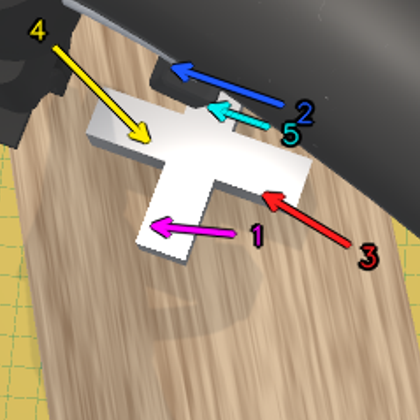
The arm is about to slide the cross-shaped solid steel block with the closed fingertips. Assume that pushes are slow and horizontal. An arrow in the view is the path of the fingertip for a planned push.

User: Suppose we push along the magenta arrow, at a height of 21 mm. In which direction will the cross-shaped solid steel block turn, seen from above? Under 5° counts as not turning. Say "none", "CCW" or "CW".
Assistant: CW
